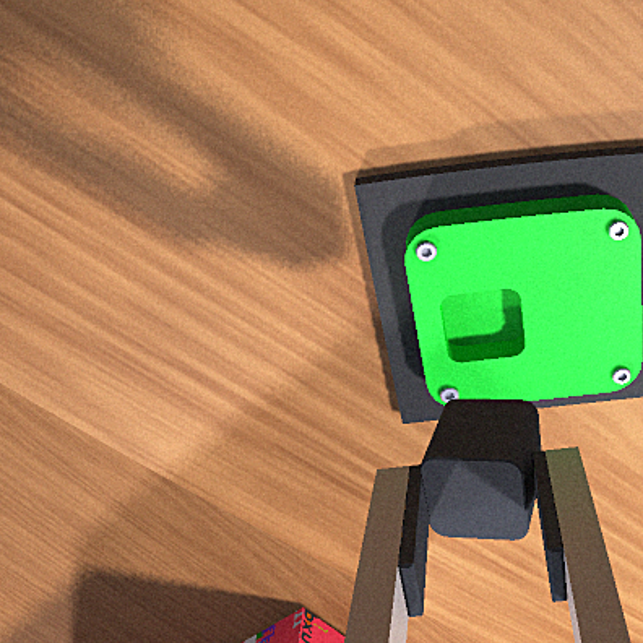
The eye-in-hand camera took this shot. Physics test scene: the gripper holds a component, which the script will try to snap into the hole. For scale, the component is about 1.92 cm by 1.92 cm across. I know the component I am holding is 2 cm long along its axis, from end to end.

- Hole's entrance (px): (483, 326)
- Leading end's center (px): (494, 438)
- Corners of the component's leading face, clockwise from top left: (441, 397), (537, 398), (543, 477), (453, 474)
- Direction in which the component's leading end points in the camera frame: [0.20, -0.60, 0.77]
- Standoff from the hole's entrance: 47 mm
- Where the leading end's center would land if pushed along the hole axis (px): (482, 320)
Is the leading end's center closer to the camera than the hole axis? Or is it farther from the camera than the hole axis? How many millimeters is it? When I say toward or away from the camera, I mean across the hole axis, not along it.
2 mm closer
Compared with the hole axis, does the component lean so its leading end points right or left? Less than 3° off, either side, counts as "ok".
Right
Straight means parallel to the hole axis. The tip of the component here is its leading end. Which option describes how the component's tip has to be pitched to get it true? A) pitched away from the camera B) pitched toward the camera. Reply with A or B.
B
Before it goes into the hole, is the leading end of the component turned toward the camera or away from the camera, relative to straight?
away
